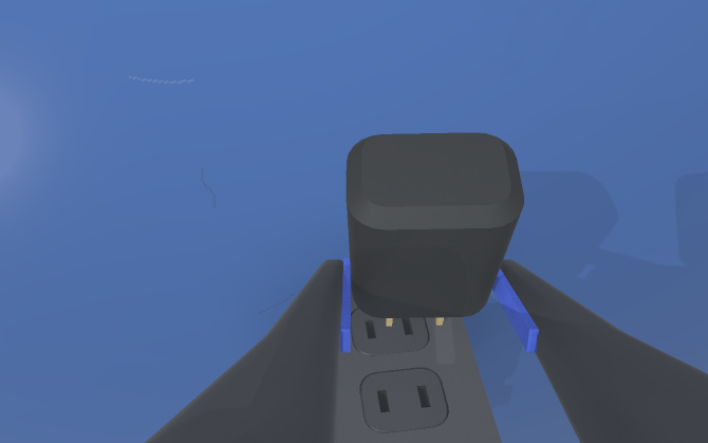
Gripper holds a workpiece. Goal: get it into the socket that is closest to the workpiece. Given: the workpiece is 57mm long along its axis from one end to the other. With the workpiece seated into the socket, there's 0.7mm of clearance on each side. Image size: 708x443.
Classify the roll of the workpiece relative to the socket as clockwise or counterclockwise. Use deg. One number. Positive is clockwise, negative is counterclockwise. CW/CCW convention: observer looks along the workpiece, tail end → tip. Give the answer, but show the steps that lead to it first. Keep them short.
Across its tip, its midline runs from x=385, y=315 to x=441, y=314
Matched to the socket, that would run from x=386, y=318 to x=440, y=311
So it's rolled about 7° clockwise
Answer: 7

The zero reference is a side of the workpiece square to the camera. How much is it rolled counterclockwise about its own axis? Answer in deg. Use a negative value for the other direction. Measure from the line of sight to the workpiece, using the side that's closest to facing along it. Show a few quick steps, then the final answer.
Across its tip, its midline runs from x=385, y=315 to x=441, y=314
Square to the camera, that would run from x=386, y=310 to x=440, y=319
So it's rolled about 10° counterclockwise
Answer: 10

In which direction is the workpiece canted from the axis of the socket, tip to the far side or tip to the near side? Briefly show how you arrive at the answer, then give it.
Tip at x=413, y=315
50 mm back along its center line: x=430, y=194
If it were straight, that would be at x=433, y=156
The difference has a component of 33.6 px to the near side
At about 3.34 px/mm, that's 33.6 / 3.34 = 10.1 mm
Its tail end leans asin(10.1 / 50) = 12° that way, so its tip points to the far side
Answer: far side

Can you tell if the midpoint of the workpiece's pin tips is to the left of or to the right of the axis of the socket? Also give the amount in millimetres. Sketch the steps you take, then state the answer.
Tip at x=413, y=315, socket at x=403, y=398
Gap along the axis ≈ 41.2 mm
Pushed straight in, it lands at x=403, y=396
Its miss has a component of 0.5 px left
Scale that way ≈ 3.24 px/mm
Offset = 0.5 / 3.24 = 0.2 mm
Answer: left, 0.2 mm

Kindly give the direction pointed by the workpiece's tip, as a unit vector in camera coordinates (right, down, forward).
[0.02, 0.51, 0.86]

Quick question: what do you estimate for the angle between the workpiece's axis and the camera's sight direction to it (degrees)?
26°
